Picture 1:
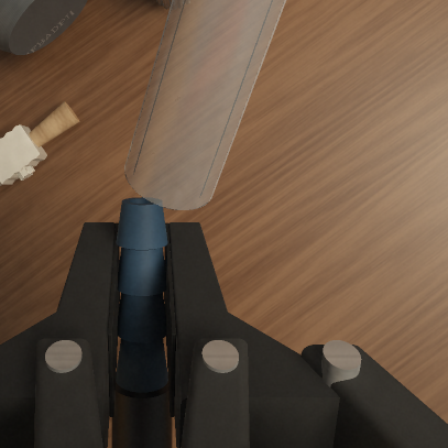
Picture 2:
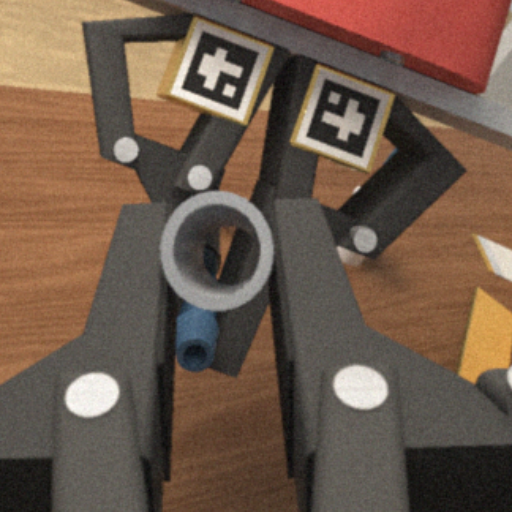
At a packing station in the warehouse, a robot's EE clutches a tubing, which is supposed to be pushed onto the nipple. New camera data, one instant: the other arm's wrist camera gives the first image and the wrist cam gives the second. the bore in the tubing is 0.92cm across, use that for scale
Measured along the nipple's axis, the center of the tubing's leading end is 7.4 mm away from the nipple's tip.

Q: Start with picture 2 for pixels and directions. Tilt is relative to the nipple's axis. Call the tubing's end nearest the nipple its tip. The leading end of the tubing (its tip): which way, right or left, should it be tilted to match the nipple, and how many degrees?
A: Left, 3°
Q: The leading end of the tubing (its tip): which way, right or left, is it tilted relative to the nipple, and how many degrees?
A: Right, 3°
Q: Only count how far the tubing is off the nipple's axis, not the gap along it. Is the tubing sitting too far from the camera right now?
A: No
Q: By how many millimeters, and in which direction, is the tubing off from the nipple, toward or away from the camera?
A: 24.4 mm toward the camera
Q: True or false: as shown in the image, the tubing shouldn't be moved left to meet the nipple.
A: False
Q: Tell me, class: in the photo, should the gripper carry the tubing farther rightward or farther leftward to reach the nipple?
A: It should carry it farther leftward.
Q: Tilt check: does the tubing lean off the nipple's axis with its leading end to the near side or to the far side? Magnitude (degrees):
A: 32° to the far side
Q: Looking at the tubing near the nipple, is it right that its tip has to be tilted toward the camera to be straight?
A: Yes
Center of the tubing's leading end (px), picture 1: [168, 179]
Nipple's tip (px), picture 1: [141, 201]
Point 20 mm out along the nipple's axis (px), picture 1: [141, 83]
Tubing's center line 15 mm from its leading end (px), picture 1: [201, 78]
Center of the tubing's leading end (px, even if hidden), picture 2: [230, 255]
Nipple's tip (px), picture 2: [194, 355]
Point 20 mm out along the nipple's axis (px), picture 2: [192, 441]
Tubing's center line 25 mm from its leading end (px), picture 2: [225, 253]
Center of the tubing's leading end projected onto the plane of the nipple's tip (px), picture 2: [229, 231]
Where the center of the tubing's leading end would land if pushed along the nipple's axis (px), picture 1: [168, 239]
